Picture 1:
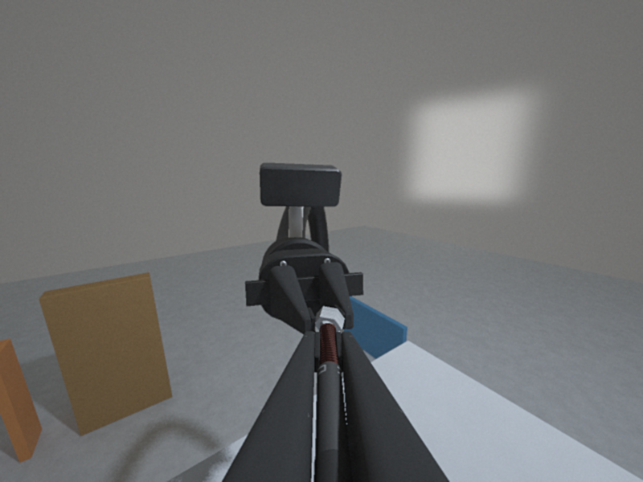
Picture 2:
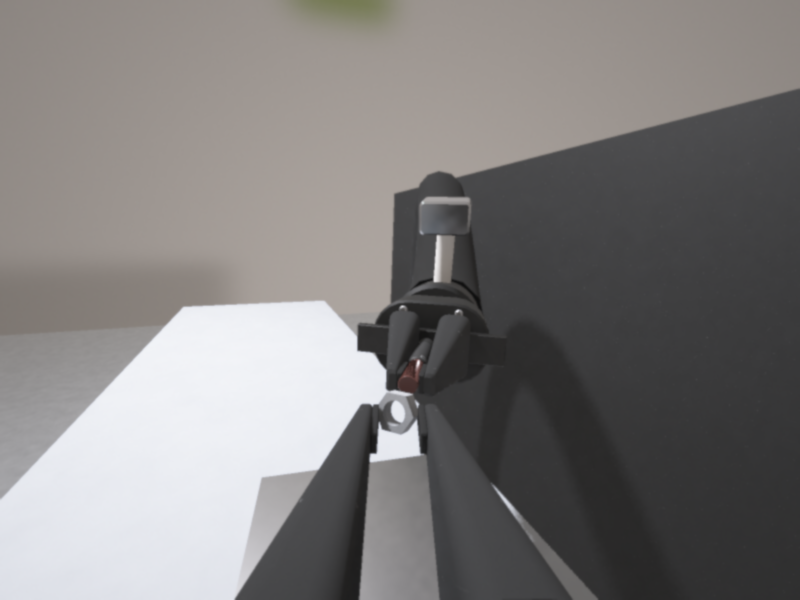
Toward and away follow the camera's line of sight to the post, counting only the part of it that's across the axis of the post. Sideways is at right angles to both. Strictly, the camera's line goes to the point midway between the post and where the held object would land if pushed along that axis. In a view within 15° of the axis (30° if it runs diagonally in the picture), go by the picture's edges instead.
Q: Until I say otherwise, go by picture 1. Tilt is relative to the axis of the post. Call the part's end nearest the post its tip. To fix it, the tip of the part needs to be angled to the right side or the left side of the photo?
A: It needs to be angled to the right side.
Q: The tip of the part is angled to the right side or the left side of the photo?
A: It is angled to the left side.
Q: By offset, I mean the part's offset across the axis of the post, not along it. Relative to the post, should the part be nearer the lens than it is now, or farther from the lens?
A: Nearer
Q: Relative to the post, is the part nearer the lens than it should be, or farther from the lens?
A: Farther
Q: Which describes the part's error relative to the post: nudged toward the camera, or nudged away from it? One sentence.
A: It's nudged away from the camera.
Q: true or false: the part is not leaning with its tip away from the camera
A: false
